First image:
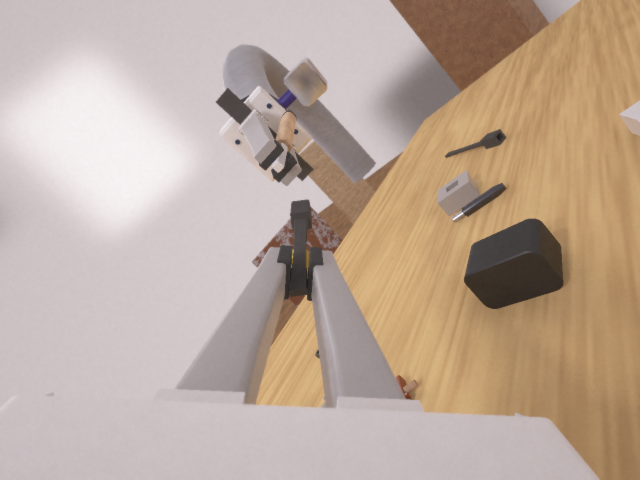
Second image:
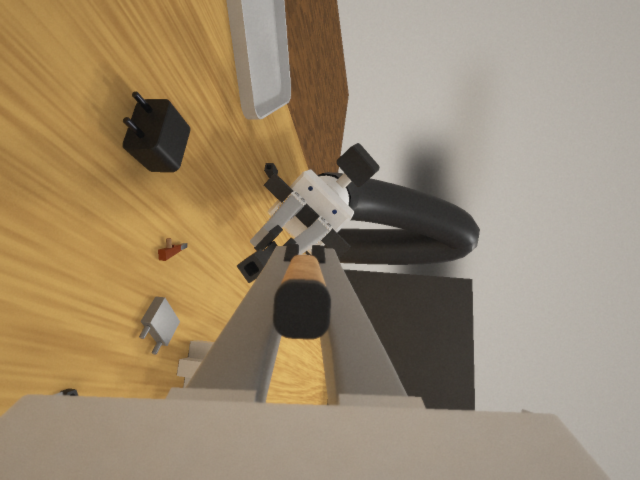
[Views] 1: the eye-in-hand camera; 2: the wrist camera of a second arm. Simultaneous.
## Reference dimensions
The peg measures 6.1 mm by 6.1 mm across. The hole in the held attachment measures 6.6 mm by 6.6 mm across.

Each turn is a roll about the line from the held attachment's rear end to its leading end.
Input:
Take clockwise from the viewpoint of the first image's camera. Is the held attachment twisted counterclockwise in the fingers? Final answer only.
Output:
yes
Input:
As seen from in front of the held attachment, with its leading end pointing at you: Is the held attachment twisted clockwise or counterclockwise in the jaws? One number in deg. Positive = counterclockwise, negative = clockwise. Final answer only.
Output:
-12
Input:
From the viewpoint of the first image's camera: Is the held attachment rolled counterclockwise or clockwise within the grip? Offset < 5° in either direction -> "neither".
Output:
counterclockwise
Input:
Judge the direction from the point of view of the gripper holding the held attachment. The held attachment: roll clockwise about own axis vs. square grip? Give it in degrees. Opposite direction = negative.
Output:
-12
